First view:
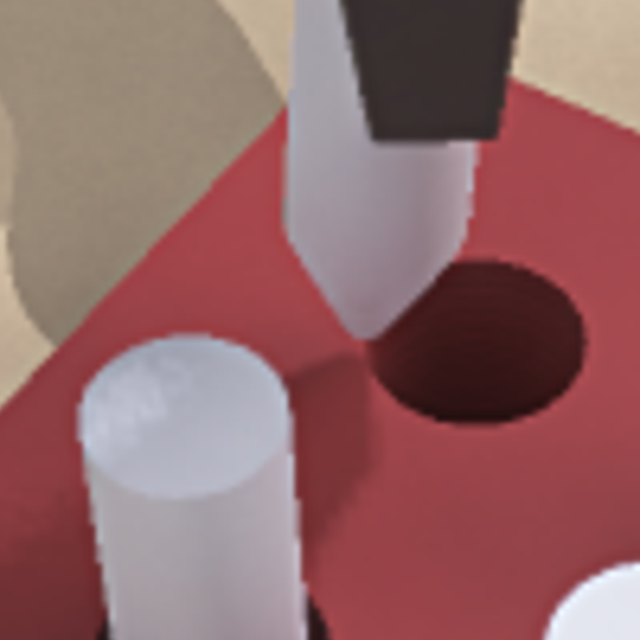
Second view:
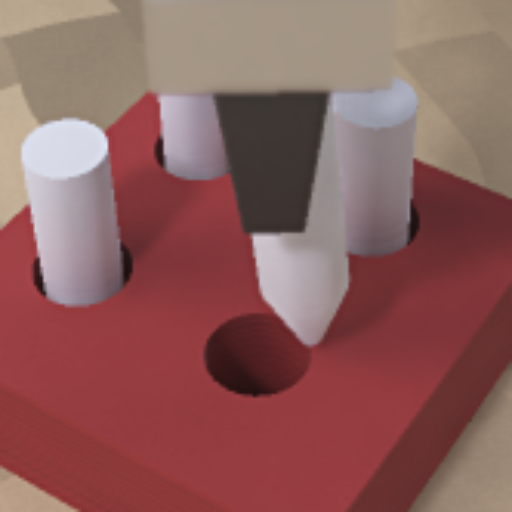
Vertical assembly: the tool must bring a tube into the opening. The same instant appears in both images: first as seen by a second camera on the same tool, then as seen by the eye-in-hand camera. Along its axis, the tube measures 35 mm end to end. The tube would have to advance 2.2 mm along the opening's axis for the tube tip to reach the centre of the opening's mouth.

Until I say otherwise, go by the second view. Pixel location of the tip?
(311, 337)
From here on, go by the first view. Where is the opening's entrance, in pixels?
(476, 340)
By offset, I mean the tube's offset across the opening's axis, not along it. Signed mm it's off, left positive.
6.1 mm
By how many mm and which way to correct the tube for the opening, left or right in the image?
6.1 mm right
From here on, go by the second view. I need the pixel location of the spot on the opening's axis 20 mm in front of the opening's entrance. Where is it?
(253, 228)
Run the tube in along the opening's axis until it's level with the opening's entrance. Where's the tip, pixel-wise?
(311, 350)
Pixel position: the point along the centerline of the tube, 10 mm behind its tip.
(303, 273)
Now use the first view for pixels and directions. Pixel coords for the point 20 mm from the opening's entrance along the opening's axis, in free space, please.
(474, 81)
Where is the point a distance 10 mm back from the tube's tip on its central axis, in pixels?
(376, 202)
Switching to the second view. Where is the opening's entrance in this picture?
(257, 353)
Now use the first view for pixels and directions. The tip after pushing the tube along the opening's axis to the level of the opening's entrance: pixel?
(366, 348)
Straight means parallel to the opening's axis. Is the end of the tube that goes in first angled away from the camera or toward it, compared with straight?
away
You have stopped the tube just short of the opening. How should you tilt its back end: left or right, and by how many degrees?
Left, 5°
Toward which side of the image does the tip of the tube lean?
Left
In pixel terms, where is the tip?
(365, 321)
